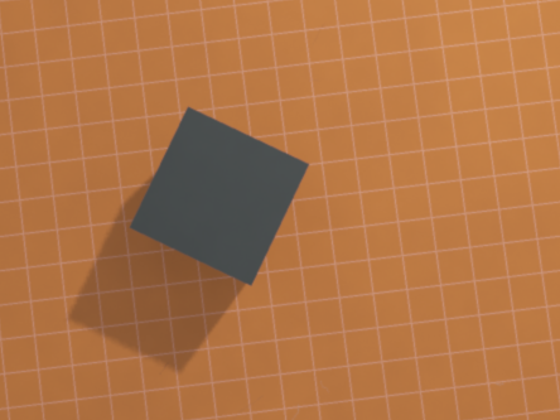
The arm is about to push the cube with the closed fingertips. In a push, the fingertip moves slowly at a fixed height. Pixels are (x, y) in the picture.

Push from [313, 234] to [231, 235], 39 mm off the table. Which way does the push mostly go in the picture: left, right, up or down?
left

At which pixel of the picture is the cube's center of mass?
[221, 200]

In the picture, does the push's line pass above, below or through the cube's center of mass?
Below it

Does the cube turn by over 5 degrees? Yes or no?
Yes
